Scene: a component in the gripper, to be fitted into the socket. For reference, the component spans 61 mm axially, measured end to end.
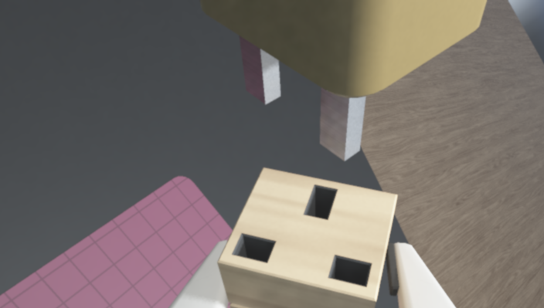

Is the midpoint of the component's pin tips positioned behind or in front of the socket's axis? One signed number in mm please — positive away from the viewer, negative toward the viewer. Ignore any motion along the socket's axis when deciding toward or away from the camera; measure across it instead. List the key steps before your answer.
Leading end at (333, 99), socket at (312, 225)
Gap along the axis ≈ 27.5 mm
Pushed straight in, it lands at (329, 188)
Its miss has a component of 37.7 px away from the viewer
Scale that way ≈ 3.2 px/mm
Offset = 37.7 / 3.2 = 11.8 mm
So: 11.8
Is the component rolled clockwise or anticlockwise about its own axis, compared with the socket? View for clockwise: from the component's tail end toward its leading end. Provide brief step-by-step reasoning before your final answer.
Across its leading end, its midline runs from (287, 70) to (386, 133)
Matched to the socket, that would run from (268, 88) to (402, 111)
So it's rolled about 31° clockwise
So: clockwise
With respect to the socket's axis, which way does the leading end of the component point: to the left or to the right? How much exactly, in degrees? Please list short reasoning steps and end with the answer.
Leading end at (333, 99)
20 mm back along its center line: (337, 6)
If it were straight, that would be at (337, 6)
The difference has a component of 0.4 px to the right
At about 5.79 px/mm, that's 0.4 / 5.79 = 0.1 mm
Its tail end leans asin(0.1 / 20) = 0° that way
So: 0 degrees
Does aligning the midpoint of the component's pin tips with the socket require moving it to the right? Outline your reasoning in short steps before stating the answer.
Leading end at (333, 99), socket at (312, 225)
Gap along the axis ≈ 27.5 mm
Pushed straight in, it lands at (329, 188)
Its miss has a component of 16.0 px to the right
Scale that way ≈ 4.14 px/mm
Offset = 16.0 / 4.14 = 3.9 mm
So: no
